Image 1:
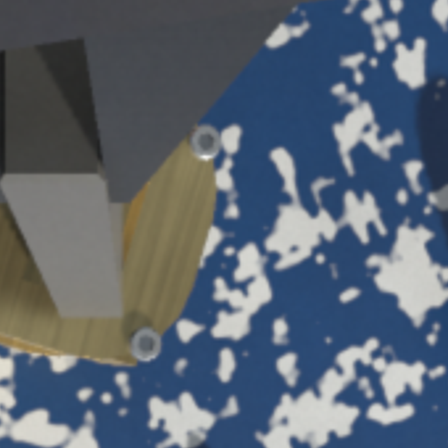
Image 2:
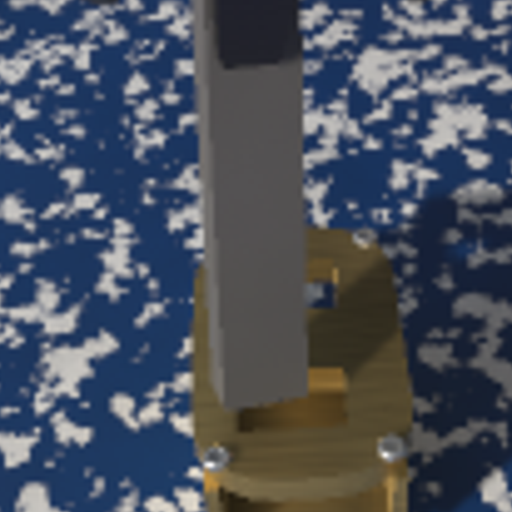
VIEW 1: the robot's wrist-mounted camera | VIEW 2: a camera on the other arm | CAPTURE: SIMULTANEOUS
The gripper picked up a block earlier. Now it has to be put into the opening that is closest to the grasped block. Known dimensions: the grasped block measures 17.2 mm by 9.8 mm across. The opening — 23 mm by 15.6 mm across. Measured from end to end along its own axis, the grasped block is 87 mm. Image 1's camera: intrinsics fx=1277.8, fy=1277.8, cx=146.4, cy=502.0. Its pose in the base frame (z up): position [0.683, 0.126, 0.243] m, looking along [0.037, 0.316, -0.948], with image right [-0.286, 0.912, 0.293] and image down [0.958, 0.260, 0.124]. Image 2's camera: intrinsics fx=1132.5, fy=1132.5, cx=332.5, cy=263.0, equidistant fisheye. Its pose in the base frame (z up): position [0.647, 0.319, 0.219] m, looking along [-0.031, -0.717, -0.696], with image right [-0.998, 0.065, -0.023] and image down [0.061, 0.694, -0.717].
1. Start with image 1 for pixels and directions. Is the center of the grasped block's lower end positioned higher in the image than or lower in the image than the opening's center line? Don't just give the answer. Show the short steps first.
Leading end at (91, 263), opening at (87, 226)
Gap along the axis ≈ 4.1 mm
Pushed straight in, it lands at (85, 265)
Its miss has a component of 38.7 px toward the bottom of the picture
Scale that way ≈ 6.23 px/mm
Offset = 38.7 / 6.23 = 6.2 mm
Answer: Lower
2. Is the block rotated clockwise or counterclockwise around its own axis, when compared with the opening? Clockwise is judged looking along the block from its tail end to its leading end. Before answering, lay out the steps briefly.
Across its leading end, its midline runs from (65, 263) to (118, 263)
Matched to the opening, that would run from (66, 256) to (117, 271)
So it's rolled about 16° counterclockwise
Answer: Counterclockwise
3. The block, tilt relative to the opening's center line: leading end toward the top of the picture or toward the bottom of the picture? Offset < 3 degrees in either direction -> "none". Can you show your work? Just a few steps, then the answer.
Leading end at (91, 263)
50 mm back along its center line: (74, 187)
If it were straight, that would be at (194, 242)
The difference has a component of 53.9 px toward the top of the picture
At about 8.34 px/mm, that's 53.9 / 8.34 = 6.5 mm
Its tail end leans asin(6.5 / 50) = 7° that way, so its leading end points toward the bottom of the picture
Answer: Down
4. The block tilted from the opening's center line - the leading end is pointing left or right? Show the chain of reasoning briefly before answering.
Leading end at (91, 263)
50 mm back along its center line: (74, 187)
If it were straight, that would be at (194, 242)
The difference has a component of 113.8 px left
At about 7.83 px/mm, that's 113.8 / 7.83 = 14.5 mm
Its tail end leans asin(14.5 / 50) = 17° that way, so its leading end points right
Answer: Right
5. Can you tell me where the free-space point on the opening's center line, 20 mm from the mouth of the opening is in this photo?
(121, 215)
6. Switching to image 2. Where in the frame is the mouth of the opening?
(290, 398)
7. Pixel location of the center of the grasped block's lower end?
(260, 393)
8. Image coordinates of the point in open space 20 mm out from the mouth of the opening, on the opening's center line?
(285, 333)
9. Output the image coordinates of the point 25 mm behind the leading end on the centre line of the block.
(255, 283)
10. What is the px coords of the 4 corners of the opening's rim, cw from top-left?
(234, 373), (343, 366), (349, 425), (235, 432)
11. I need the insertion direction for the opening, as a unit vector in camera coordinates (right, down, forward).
[0.02, 0.72, 0.70]
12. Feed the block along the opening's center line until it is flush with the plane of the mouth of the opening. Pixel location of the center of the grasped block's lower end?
(261, 406)
